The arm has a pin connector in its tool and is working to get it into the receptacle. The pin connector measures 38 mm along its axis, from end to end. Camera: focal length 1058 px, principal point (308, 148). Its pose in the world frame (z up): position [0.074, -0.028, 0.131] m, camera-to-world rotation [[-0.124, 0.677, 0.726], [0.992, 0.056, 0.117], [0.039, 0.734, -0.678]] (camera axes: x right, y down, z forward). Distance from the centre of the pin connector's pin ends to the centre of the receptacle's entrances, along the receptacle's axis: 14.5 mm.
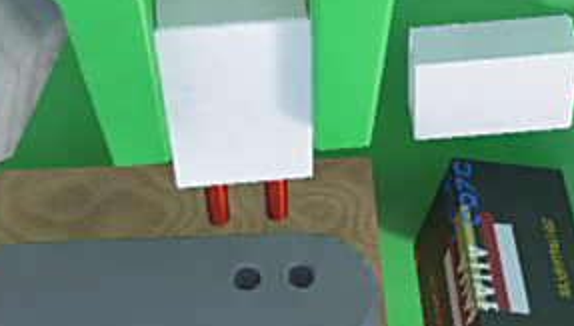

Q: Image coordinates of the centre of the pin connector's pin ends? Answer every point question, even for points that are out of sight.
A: (248, 215)
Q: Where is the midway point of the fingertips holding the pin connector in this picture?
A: (239, 115)
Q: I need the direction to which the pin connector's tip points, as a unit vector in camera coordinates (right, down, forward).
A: [0.01, 0.68, 0.73]
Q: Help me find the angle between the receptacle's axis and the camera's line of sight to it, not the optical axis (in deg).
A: 36
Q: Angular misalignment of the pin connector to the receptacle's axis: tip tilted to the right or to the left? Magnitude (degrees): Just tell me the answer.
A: 0°
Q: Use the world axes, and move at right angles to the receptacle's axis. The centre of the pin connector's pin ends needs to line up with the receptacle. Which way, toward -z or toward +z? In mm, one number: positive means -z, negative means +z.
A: 0.0
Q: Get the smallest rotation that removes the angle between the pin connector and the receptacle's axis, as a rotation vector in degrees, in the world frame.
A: [0, 0, 0]
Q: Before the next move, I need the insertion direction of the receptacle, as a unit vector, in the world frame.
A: [0.99, 0.13, 0.00]
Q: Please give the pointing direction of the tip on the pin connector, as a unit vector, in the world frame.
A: [0.99, 0.13, 0.00]
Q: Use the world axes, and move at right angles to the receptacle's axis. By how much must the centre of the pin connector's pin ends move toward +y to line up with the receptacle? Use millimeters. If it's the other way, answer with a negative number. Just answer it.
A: 3.0
